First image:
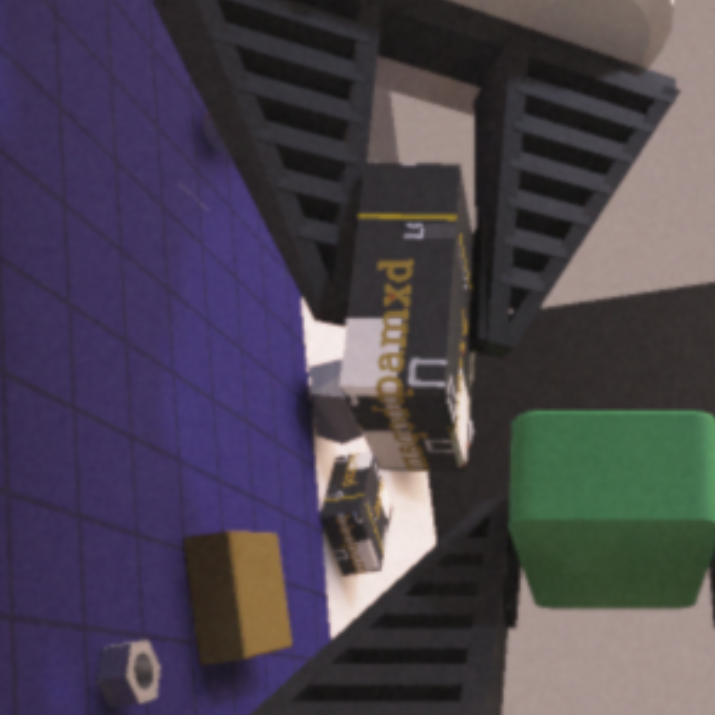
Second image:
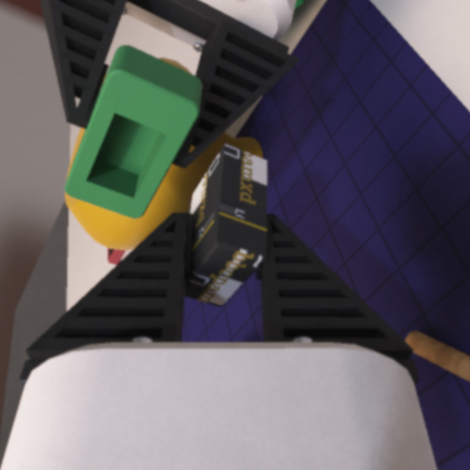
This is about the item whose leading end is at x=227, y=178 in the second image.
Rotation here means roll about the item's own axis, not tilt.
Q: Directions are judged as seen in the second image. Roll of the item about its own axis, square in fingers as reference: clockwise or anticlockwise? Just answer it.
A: Clockwise

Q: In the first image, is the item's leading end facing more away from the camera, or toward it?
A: Toward

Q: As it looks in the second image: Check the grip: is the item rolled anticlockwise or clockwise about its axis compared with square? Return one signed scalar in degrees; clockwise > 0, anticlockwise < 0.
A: 25

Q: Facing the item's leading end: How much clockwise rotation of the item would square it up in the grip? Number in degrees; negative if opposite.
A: 25

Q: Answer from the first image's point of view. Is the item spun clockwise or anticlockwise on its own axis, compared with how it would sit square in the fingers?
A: Anticlockwise
